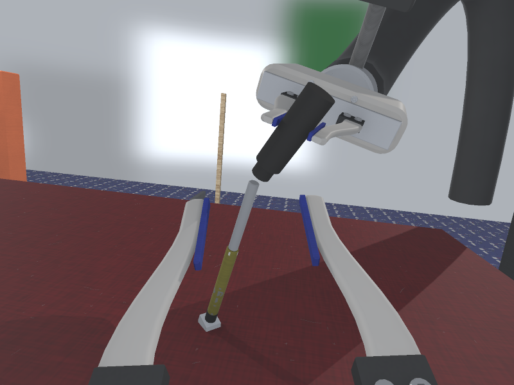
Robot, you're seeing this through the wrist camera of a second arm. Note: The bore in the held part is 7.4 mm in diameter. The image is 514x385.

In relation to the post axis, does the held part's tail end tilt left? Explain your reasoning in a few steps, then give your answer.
Leading end at (260, 175)
50 mm back along its center line: (311, 106)
If it were straight, that would be at (287, 92)
The difference has a component of 26.4 px right
At about 1.93 px/mm, that's 26.4 / 1.93 = 13.7 mm
Its tail end leans asin(13.7 / 50) = 16° that way, so its leading end points left
So: No
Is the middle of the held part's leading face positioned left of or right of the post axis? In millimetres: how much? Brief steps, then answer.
Leading end at (260, 175), post at (254, 182)
Gap along the axis ≈ 7.1 mm
Pushed straight on, it lands at (257, 185)
Its miss has a component of 3.6 px right
Scale that way ≈ 1.64 px/mm
Offset = 3.6 / 1.64 = 2.2 mm
So: Right, 2.2 mm
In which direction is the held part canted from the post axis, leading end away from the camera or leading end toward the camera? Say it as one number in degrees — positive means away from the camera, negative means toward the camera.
6
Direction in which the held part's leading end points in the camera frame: [-0.51, 0.67, 0.53]
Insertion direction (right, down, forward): [-0.28, 0.84, 0.47]
